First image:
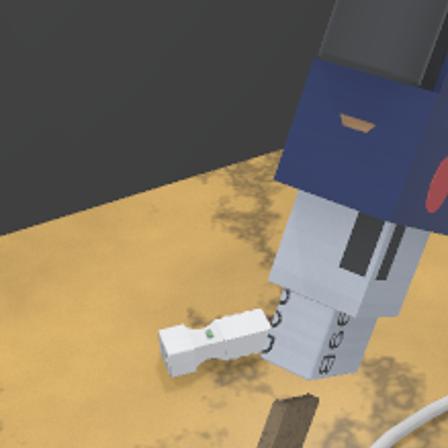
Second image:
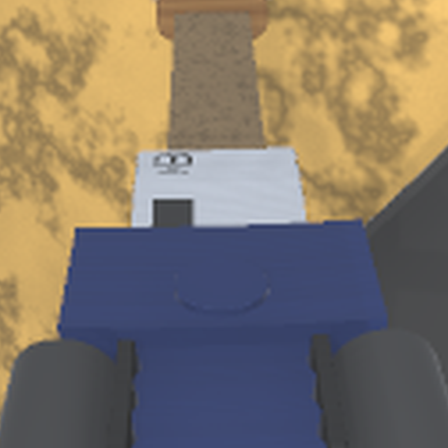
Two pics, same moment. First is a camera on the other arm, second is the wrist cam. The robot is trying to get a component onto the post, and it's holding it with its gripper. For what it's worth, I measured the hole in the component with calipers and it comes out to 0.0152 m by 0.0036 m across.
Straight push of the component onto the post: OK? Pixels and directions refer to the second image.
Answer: Yes. It's lined up and straight, so slide it straight on.
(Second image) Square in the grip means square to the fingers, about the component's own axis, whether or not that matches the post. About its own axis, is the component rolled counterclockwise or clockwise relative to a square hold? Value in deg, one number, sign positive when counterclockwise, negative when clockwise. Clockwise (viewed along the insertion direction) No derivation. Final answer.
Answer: 0
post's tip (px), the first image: (298, 398)
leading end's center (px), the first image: (310, 365)
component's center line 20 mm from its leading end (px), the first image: (347, 263)
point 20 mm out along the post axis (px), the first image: (334, 298)
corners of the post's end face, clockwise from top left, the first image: (274, 399), (308, 392), (320, 398), (287, 405)
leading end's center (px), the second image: (217, 181)
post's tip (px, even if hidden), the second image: (216, 159)
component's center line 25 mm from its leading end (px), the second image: (220, 277)
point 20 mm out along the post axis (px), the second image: (219, 228)
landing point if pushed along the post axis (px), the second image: (216, 159)
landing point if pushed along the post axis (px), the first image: (298, 398)
